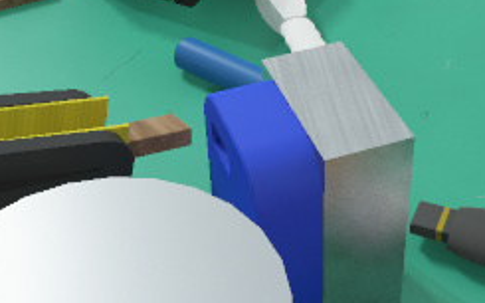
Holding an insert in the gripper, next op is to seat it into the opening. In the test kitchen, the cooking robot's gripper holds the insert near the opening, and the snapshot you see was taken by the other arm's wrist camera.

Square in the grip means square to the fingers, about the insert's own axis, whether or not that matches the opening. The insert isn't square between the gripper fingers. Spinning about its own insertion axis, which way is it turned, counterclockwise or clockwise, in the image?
counterclockwise
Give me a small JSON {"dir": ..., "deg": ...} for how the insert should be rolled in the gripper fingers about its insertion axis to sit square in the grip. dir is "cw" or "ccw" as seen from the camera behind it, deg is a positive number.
{"dir": "cw", "deg": 12}
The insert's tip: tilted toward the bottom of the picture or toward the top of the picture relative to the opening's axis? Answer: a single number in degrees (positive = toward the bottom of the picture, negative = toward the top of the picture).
1
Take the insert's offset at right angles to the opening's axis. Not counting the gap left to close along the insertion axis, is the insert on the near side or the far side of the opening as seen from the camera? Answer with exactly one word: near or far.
far
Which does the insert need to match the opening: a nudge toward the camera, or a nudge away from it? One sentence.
It needs a nudge toward the camera.
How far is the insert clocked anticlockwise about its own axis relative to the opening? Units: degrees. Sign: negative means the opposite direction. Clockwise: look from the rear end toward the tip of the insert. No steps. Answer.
12
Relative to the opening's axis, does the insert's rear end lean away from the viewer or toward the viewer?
toward
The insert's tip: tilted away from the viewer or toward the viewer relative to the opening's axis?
away
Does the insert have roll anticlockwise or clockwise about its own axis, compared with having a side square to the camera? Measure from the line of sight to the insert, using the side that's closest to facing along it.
clockwise
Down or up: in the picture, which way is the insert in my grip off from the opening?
up
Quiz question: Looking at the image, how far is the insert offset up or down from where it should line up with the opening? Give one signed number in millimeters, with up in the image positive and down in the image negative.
+7.1 mm
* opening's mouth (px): (220, 147)
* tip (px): (182, 128)
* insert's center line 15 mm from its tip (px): (131, 140)
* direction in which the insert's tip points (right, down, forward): [0.87, -0.19, 0.45]
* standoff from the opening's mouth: 3.4 mm
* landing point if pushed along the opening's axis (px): (194, 125)
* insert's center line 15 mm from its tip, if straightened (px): (128, 142)
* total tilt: 15°
